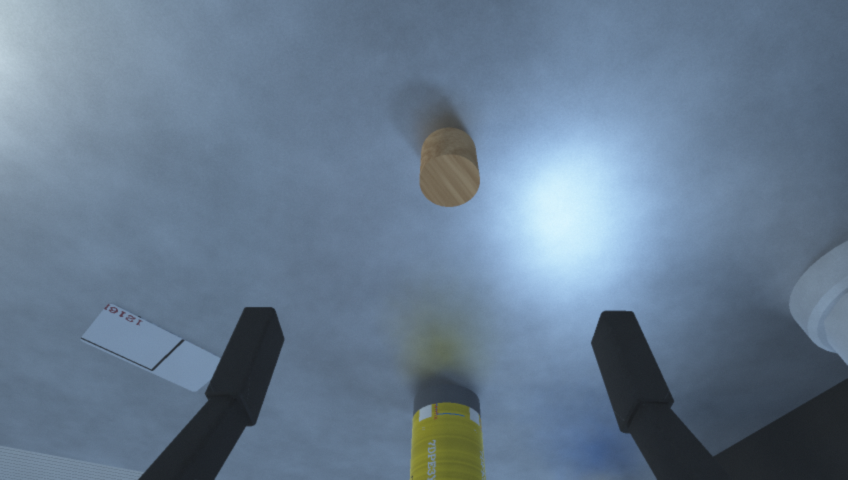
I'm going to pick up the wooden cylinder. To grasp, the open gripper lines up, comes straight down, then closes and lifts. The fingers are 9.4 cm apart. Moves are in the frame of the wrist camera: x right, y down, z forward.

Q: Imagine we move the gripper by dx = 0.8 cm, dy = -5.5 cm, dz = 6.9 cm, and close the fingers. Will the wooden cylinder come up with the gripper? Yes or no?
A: Yes

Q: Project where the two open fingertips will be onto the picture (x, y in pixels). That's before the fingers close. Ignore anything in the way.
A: (346, 175) and (554, 175)

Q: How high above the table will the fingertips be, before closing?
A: 1.5 cm

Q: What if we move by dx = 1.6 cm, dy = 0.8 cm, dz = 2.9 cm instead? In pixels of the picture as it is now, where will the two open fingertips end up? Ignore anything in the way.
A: (350, 329) and (609, 332)
